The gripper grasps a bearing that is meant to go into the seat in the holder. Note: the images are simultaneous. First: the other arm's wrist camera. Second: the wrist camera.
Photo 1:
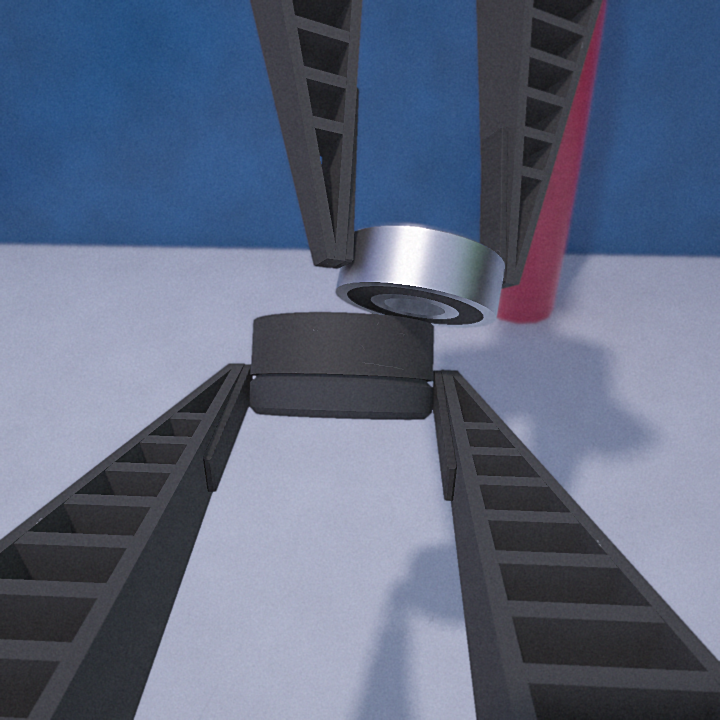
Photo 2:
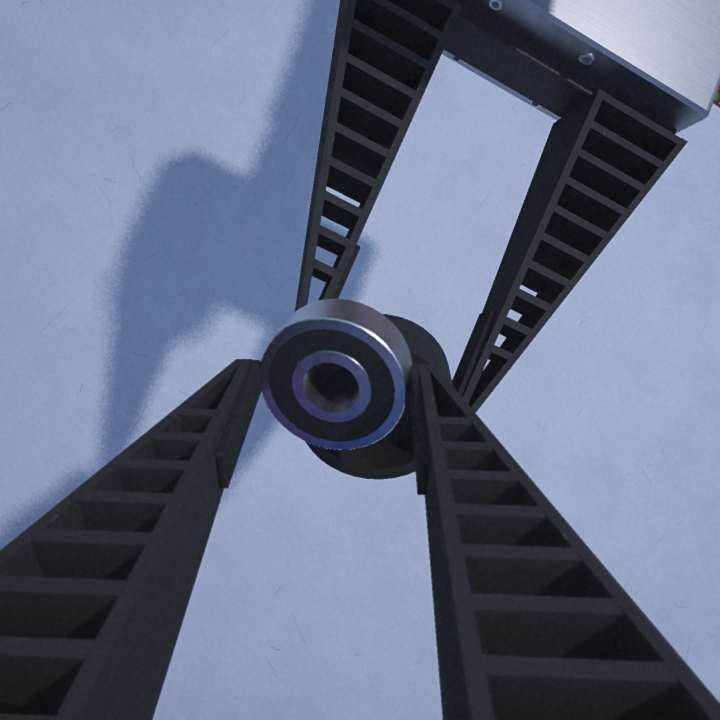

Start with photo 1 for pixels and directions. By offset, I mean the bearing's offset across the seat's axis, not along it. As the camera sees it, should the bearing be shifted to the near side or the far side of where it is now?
the far side
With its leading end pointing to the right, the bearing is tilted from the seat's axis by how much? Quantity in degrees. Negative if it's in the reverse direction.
-9
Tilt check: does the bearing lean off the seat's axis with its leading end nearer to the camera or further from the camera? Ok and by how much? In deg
3° nearer
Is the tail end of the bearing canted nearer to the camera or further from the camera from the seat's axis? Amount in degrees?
3° further
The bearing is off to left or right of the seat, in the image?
Right
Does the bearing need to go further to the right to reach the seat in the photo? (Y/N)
N
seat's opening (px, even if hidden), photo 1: (344, 325)
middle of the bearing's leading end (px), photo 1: (414, 307)
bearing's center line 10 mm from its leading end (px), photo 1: (421, 267)
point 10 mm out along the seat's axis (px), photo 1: (345, 288)
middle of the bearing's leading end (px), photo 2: (341, 364)
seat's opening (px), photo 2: (376, 417)
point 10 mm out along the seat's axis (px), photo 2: (376, 437)
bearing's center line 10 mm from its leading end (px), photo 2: (333, 382)
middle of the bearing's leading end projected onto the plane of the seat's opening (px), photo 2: (342, 359)
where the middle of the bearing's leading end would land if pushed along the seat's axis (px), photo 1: (414, 320)
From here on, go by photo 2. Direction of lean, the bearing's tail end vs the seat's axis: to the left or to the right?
left
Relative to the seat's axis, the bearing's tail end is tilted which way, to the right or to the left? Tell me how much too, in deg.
9° left
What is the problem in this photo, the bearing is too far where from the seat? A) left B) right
A
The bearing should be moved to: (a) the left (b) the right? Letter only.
b
